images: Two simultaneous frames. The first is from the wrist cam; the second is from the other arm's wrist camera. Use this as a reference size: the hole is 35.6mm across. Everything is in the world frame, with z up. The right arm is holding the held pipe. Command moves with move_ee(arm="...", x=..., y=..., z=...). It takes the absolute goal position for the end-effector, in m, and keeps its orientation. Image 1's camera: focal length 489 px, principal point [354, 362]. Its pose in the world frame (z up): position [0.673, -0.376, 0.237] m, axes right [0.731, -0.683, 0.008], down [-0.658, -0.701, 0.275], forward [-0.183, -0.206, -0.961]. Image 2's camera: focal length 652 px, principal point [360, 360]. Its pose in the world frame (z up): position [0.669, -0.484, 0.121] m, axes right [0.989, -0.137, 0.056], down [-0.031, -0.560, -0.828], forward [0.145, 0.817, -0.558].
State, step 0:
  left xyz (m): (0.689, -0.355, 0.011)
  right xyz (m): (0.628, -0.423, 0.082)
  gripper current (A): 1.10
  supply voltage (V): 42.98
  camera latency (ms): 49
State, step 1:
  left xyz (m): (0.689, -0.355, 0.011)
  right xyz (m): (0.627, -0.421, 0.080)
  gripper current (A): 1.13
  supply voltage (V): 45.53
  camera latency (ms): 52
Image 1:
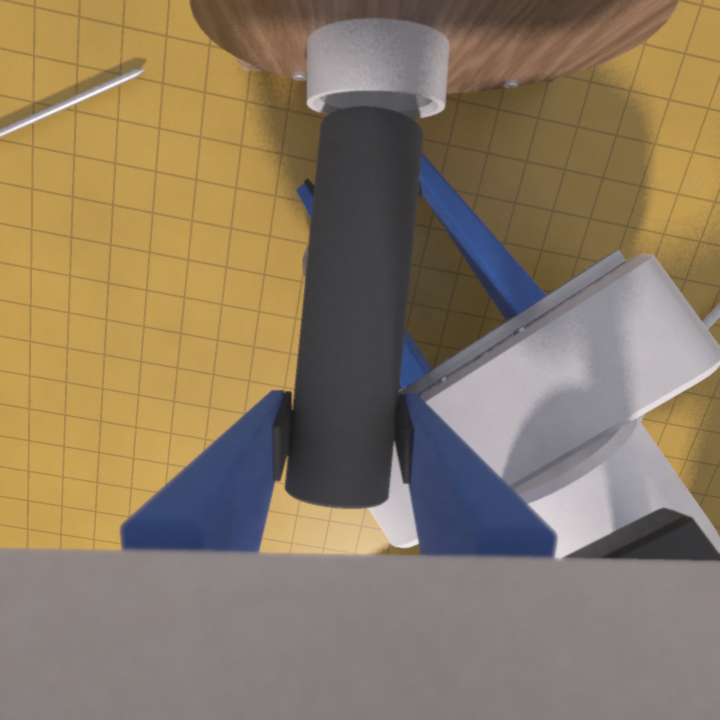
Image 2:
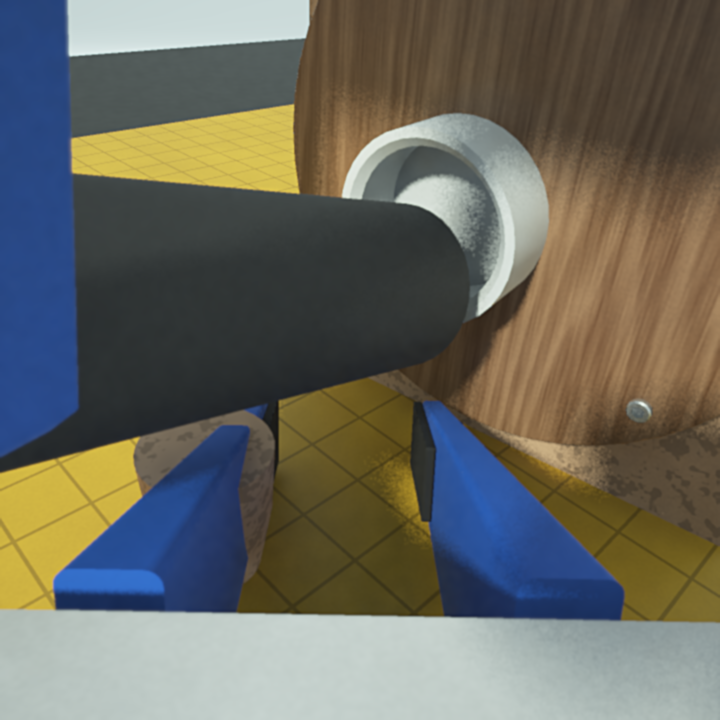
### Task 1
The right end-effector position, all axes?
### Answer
(0.627, -0.421, 0.080)
